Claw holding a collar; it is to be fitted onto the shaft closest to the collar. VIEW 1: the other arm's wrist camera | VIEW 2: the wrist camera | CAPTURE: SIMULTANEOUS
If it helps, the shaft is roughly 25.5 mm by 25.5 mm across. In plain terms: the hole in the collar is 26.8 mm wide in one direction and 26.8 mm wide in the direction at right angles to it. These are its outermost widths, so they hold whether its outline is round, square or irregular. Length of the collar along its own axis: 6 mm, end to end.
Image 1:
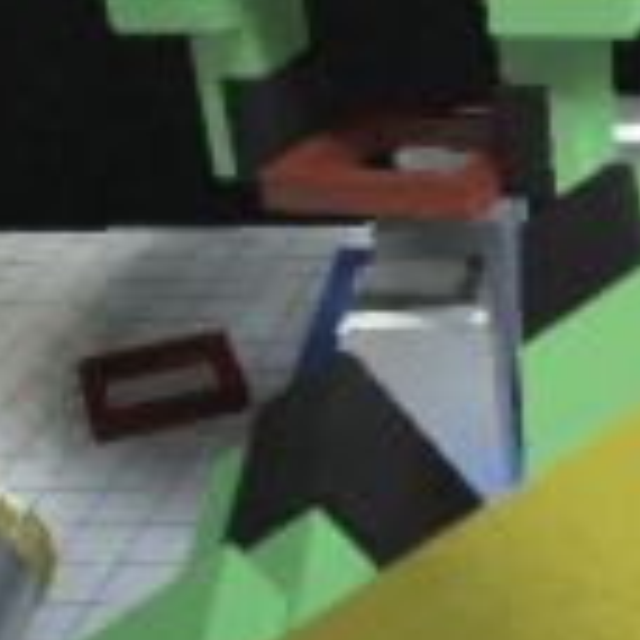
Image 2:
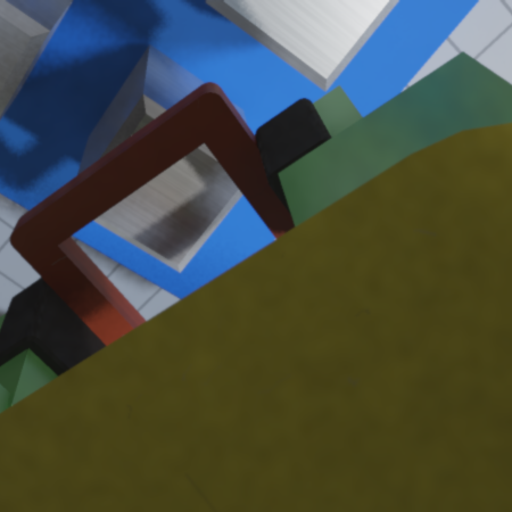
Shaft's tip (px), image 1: (419, 283)
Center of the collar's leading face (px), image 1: (415, 176)
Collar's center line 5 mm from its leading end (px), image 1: (412, 147)
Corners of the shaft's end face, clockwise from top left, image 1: (366, 263), (484, 255), (476, 305), (349, 313)
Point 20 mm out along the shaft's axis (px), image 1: (404, 173)
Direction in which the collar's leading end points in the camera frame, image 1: [0.09, 0.88, 0.46]
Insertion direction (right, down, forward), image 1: [0.09, 0.87, 0.48]
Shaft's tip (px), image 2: (162, 193)
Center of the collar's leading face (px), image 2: (184, 245)
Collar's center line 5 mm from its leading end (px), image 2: (183, 260)
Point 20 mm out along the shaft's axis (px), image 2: (160, 245)
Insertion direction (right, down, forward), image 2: [-0.01, -0.50, 0.86]
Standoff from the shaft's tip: 20.3 mm
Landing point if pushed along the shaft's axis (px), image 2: (182, 193)
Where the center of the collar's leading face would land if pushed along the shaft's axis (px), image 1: (430, 289)
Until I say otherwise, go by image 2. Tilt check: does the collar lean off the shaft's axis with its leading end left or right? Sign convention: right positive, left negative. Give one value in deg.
+1
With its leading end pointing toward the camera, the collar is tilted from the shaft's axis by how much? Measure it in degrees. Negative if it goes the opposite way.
-1
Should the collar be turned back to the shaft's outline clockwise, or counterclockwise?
counterclockwise
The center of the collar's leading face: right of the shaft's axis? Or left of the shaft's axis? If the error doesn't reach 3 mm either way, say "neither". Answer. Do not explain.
Right
